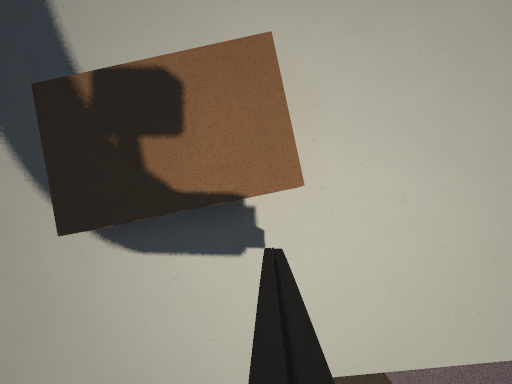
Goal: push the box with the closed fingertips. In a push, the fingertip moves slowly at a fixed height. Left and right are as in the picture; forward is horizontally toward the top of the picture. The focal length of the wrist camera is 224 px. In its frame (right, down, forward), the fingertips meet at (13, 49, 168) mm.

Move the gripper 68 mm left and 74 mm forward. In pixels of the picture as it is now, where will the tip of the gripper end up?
(184, 158)

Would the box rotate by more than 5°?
No

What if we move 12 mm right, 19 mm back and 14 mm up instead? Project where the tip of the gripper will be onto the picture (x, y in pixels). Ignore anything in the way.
(292, 289)

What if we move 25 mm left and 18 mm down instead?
(242, 251)
